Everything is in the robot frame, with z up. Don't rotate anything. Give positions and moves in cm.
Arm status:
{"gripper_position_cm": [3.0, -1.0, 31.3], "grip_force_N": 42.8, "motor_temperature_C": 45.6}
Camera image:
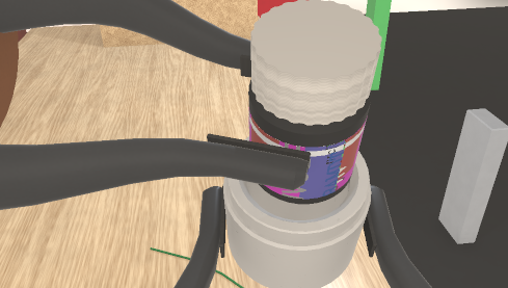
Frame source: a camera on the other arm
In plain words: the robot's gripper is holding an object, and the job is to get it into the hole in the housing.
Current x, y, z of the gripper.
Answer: [3.0, -1.0, 31.3]
